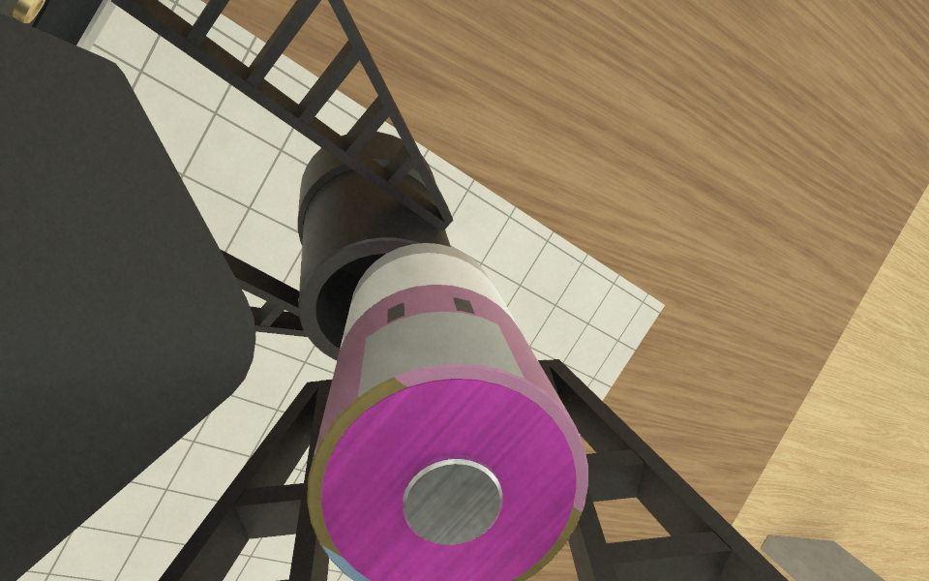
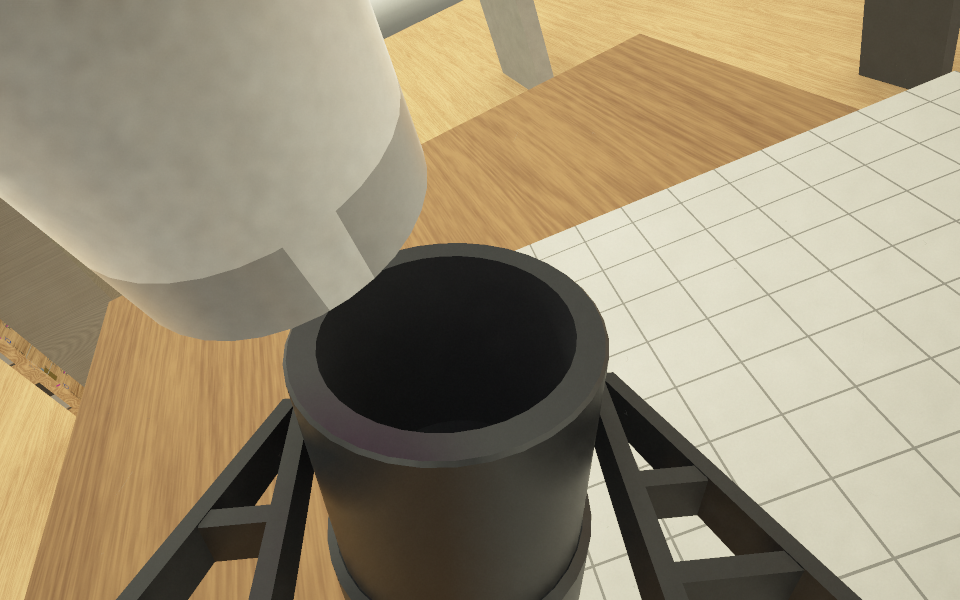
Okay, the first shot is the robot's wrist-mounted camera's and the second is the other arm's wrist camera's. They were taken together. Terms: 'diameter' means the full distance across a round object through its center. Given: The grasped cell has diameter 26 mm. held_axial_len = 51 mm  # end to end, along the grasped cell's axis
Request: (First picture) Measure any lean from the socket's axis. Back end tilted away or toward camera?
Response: toward
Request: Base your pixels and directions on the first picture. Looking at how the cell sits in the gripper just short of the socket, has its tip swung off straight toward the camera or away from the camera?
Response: Its tip has swung 20° away from the camera.
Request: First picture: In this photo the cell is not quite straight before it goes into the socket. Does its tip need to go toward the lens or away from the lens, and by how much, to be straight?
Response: Toward the lens, 20°
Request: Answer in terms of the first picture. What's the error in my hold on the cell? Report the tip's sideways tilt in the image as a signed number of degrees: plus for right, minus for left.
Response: 2°
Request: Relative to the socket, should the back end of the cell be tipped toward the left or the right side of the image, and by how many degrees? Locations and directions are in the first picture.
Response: Toward the right side, 2 degrees
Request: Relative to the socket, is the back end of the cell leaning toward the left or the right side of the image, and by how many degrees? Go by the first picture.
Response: Toward the left side, 2 degrees
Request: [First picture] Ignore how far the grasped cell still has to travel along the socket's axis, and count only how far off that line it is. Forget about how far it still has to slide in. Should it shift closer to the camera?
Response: No
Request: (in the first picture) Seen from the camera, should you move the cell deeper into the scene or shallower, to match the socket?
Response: Deeper
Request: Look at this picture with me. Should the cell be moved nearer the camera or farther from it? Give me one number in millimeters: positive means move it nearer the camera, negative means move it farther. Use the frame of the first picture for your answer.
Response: -11.5 mm
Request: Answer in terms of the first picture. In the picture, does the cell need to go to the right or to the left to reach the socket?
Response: It needs to go to the left.
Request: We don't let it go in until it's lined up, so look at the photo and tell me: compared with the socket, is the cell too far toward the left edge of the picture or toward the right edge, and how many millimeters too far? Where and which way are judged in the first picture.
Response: Toward the right edge, 7.5 mm
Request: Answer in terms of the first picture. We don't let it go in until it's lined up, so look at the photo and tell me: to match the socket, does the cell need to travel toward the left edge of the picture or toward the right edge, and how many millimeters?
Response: Toward the left edge, 7.5 mm
